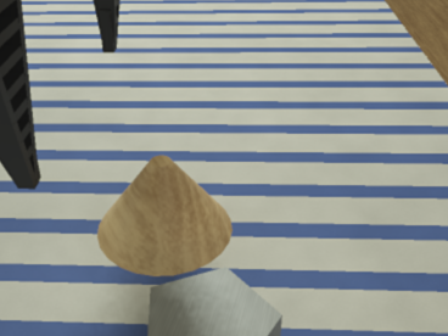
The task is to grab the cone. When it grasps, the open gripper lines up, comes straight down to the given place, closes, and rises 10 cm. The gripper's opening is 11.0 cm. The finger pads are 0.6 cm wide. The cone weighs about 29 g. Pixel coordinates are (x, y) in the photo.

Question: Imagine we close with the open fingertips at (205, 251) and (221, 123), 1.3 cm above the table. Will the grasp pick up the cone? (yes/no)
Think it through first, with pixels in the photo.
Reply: Way in: clear.
The fingers overlap it by 0.5 cm from their tips.
They only catch its edge, so the first finger pushes it aside.
Answer: no
